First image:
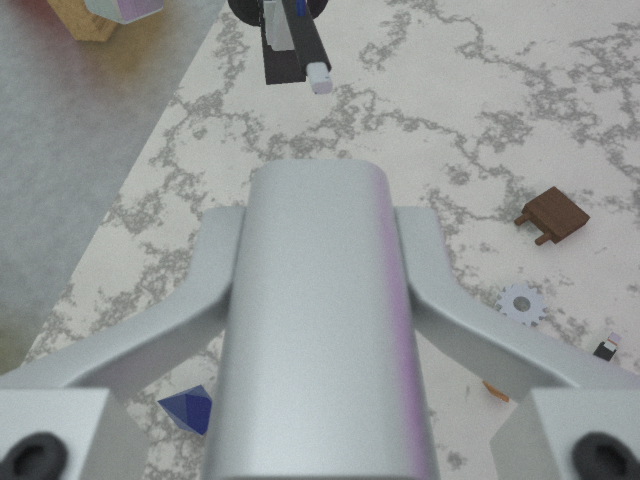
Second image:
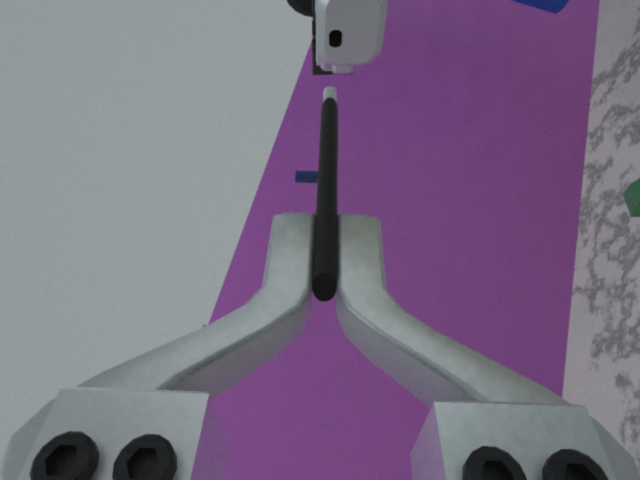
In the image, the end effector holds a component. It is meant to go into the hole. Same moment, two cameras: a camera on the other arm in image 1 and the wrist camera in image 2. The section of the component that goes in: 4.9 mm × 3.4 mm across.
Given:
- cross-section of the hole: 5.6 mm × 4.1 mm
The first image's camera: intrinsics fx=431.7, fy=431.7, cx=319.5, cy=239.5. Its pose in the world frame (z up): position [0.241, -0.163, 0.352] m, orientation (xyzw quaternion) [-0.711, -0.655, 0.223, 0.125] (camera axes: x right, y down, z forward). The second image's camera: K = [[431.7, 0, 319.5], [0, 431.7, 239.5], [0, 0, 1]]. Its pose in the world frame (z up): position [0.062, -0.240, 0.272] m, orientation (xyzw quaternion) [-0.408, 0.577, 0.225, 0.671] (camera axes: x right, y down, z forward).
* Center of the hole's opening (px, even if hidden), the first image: x=331, y=176
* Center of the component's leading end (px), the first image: x=322, y=88
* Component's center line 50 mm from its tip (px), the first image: x=294, y=3
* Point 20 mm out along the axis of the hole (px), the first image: x=330, y=121
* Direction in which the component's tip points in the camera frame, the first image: [0.17, 0.75, -0.64]
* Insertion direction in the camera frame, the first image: [0.00, 0.72, -0.69]
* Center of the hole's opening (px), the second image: x=335, y=38
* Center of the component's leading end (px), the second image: x=330, y=94
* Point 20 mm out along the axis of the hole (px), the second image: x=338, y=78
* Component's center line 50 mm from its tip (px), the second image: x=326, y=222
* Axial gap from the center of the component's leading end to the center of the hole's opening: 29.8 mm
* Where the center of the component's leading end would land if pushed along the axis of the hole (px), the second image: x=326, y=33
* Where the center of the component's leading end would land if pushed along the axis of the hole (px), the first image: x=323, y=163
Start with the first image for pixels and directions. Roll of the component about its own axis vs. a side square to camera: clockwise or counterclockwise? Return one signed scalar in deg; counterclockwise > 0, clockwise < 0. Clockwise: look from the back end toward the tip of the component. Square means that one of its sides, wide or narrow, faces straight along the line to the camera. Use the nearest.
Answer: 17
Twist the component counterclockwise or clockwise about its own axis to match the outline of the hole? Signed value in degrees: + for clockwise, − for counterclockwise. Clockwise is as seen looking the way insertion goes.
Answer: 0
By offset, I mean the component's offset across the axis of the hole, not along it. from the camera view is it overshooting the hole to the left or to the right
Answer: to the left
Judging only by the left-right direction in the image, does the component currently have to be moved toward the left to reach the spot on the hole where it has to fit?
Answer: No
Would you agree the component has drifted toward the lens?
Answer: Yes
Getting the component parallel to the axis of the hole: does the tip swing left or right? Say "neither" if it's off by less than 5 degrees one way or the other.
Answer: Left
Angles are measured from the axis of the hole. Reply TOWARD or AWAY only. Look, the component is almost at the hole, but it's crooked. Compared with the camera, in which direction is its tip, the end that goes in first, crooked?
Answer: AWAY
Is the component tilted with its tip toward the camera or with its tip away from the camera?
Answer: It's tilted 4° with its tip away from the camera.
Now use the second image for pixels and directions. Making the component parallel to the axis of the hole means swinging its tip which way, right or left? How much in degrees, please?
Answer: Left, 2 degrees
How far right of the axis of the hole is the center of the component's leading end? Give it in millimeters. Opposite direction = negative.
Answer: -2.8
